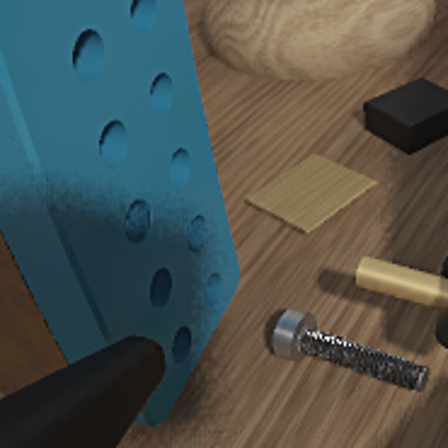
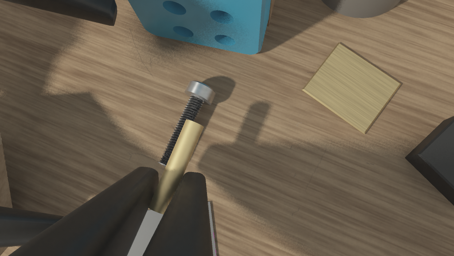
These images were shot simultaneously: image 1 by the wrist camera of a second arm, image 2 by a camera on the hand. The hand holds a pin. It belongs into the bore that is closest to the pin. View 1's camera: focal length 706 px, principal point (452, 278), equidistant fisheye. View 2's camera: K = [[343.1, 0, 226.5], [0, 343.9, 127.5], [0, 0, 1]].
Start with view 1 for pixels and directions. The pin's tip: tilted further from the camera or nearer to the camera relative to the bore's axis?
Further
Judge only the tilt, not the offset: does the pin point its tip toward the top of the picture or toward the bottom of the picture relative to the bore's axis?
Up
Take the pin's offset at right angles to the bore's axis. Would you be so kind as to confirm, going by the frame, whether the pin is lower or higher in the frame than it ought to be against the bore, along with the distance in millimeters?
Lower, 2.7 mm
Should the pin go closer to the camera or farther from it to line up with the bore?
Closer
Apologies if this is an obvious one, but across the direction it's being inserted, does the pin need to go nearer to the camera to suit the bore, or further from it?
nearer
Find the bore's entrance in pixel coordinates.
(197, 234)
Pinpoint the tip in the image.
(362, 271)
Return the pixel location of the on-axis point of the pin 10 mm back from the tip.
(408, 284)
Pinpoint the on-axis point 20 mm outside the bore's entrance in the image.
(281, 246)
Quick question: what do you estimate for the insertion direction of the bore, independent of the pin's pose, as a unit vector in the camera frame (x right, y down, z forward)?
[-0.98, -0.14, 0.13]
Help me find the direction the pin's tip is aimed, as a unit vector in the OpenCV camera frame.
[-0.94, -0.26, 0.21]
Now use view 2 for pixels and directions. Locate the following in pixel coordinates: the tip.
(194, 123)
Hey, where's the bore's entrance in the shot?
(221, 17)
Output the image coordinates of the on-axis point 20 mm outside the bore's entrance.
(207, 71)
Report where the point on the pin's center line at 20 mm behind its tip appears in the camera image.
(170, 180)
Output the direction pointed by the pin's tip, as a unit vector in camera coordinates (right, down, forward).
[0.38, -0.91, 0.15]
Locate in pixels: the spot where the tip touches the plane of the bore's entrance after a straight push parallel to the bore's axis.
(222, 22)
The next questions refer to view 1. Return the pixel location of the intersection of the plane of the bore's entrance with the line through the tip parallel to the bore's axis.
(200, 247)
